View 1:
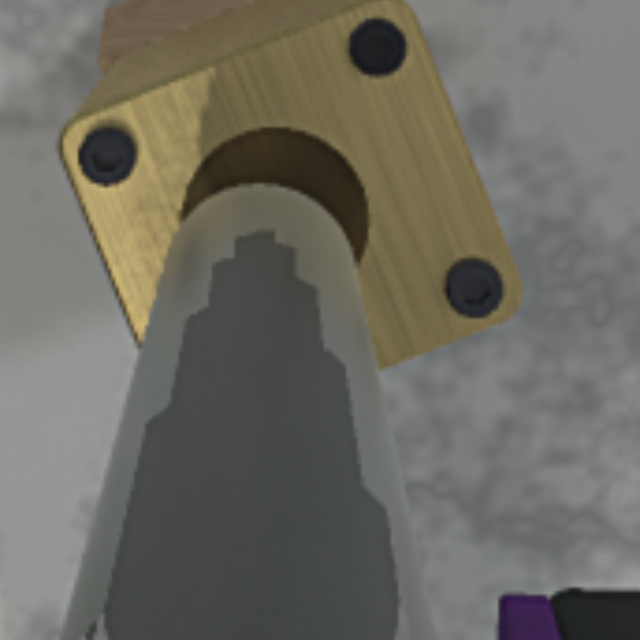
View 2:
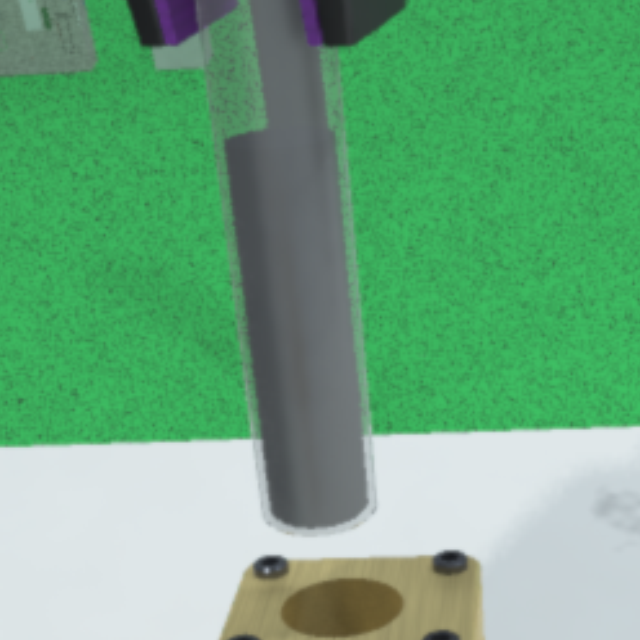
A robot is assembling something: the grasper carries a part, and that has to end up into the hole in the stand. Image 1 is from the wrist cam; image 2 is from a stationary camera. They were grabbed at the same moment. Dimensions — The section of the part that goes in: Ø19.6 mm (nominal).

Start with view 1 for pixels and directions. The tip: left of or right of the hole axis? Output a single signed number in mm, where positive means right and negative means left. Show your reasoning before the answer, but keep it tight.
Tip at (259, 278), hole at (275, 221)
Gap along the axis ≈ 18.3 mm
Pushed straight in, it lands at (260, 230)
Its miss has a component of 15.1 px left
Scale that way ≈ 8.7 px/mm
Offset = 15.1 / 8.7 = 1.7 mm
=> -1.7
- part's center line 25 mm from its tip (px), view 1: (257, 366)
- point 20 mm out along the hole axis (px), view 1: (276, 272)
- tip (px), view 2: (320, 514)
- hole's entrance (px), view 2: (342, 606)
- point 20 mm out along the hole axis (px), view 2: (331, 503)
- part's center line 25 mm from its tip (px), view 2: (305, 373)
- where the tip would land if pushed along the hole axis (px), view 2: (330, 608)
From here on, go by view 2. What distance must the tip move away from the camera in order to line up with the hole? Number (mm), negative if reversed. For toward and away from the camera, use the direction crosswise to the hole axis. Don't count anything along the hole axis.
0.0
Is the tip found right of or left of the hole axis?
left
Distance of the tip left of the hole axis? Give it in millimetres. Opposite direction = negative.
+2.0
